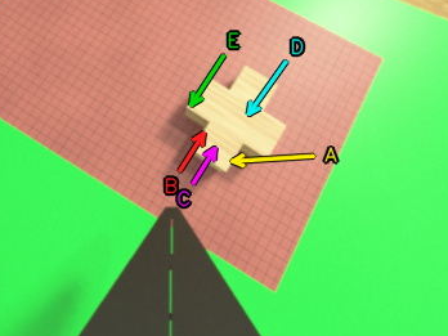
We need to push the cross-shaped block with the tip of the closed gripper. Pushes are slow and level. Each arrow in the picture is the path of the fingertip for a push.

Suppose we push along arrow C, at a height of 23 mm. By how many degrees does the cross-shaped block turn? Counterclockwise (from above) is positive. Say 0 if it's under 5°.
0
